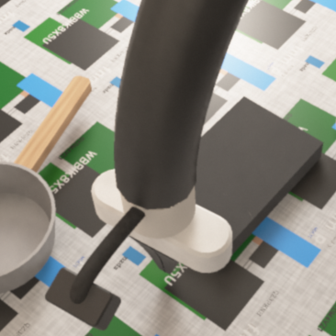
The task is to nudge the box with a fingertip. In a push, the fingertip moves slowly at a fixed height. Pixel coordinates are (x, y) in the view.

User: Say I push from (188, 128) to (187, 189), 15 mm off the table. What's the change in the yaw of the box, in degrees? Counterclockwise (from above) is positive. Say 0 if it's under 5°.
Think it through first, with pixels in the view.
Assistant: In the view, it goes mostly down.
The center of mass is at (234, 174).
The push's line passes left of the center of mass.
Pushing down, left of the center of mass, turns it counterclockwise.
Answer: 21
